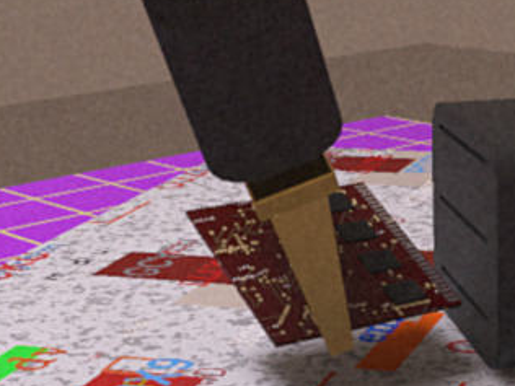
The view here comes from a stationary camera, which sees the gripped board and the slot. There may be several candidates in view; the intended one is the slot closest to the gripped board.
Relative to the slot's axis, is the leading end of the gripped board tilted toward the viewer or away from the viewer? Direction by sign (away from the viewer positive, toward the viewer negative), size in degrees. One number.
+21
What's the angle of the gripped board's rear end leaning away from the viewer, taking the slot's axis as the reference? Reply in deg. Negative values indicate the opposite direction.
-21
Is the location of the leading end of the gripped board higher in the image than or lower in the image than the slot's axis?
Lower
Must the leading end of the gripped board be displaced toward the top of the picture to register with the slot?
Yes
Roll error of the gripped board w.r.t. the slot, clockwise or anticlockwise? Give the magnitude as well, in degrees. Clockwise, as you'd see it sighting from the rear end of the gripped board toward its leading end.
27° clockwise
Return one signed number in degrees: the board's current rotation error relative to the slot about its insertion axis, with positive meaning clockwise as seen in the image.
27
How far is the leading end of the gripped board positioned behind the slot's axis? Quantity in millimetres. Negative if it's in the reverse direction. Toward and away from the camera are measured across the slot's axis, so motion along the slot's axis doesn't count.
+1.0
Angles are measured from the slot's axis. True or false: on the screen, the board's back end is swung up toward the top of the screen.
False
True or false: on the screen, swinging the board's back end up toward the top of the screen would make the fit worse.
False
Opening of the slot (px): (462, 218)
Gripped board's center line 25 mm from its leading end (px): (338, 255)
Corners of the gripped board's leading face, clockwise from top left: (364, 183), (460, 300), (459, 304), (363, 187)
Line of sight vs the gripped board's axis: 58°
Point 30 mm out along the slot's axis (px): (364, 224)
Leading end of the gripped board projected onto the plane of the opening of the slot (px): (463, 237)
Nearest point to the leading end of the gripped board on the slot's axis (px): (409, 221)
